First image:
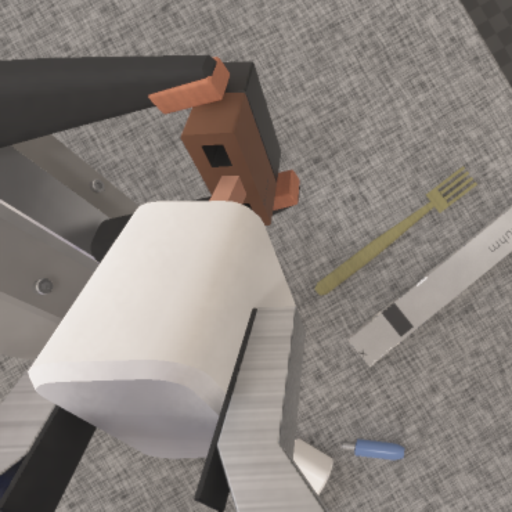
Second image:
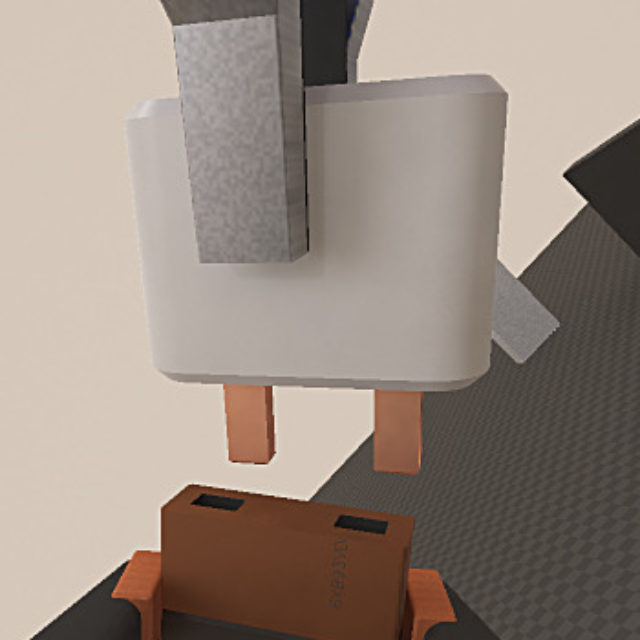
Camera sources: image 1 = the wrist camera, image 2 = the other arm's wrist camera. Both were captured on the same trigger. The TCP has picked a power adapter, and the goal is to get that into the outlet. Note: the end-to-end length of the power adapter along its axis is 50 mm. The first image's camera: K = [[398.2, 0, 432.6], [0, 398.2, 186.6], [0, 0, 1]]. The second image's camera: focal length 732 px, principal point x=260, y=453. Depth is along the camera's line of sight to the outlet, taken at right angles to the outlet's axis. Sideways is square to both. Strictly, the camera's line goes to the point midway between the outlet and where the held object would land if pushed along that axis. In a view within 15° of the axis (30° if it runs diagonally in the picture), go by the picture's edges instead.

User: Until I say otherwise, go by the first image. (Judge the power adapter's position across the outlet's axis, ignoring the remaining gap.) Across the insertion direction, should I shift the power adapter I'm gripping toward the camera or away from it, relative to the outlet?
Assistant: I should shift it toward the camera.
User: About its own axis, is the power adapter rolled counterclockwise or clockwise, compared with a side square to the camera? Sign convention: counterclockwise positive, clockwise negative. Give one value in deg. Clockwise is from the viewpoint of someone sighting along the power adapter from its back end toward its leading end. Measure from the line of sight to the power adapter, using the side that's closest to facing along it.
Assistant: 28
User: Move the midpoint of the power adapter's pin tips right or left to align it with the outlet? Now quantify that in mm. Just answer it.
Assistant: left, 5.3 mm
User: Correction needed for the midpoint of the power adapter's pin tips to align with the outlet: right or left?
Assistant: left
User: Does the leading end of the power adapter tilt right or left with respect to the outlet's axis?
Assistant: right
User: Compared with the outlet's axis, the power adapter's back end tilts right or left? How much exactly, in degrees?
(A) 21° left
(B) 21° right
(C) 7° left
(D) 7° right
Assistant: C
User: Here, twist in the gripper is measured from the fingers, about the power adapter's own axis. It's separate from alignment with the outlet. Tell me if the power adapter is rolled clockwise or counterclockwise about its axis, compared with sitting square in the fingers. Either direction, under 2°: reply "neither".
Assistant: neither
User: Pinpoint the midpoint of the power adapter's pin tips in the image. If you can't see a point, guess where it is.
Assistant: x=247, y=214
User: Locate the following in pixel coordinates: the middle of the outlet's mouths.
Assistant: x=231, y=186
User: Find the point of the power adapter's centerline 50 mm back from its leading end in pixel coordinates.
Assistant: x=164, y=426
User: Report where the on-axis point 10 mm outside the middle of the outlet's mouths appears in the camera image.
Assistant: x=224, y=215
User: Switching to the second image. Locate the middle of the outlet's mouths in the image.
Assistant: x=288, y=512
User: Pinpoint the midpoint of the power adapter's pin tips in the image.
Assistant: x=322, y=464
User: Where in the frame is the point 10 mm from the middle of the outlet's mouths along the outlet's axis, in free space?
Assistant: x=291, y=448
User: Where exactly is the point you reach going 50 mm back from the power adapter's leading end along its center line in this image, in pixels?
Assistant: x=314, y=93
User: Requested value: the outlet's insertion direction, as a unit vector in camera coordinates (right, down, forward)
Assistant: [-0.04, 0.95, 0.30]
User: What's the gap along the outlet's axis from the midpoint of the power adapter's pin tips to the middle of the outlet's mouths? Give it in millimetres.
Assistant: 6.9 mm
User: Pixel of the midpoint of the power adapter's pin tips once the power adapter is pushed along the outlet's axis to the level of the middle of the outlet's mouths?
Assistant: x=319, y=507
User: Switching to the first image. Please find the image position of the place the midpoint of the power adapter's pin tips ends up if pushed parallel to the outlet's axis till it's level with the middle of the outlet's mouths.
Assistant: x=251, y=194
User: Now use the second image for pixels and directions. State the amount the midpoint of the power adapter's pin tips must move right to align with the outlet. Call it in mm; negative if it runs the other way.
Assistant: -4.7
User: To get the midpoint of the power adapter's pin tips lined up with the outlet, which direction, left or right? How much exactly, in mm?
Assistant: left, 4.7 mm
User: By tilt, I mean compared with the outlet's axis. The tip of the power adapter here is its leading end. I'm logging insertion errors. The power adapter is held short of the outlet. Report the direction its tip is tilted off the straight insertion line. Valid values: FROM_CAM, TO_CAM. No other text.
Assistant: FROM_CAM
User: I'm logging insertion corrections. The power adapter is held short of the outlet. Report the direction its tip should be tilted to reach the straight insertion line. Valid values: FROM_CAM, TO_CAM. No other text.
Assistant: TO_CAM
